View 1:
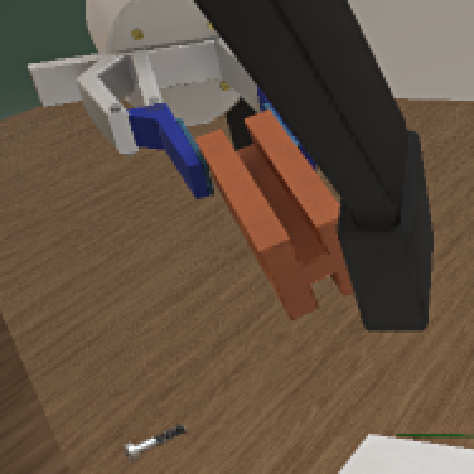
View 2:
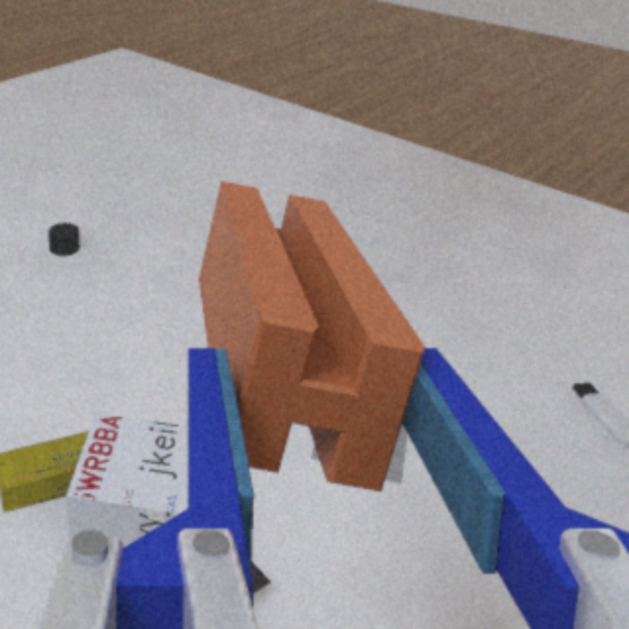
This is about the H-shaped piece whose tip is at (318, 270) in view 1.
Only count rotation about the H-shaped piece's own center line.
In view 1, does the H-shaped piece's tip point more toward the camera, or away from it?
toward

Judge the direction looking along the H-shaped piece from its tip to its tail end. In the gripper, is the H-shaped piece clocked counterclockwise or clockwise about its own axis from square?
counterclockwise

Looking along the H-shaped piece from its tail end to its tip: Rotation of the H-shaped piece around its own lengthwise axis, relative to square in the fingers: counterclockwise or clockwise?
clockwise

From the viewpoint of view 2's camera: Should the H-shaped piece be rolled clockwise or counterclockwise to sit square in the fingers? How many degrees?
counterclockwise, 11°
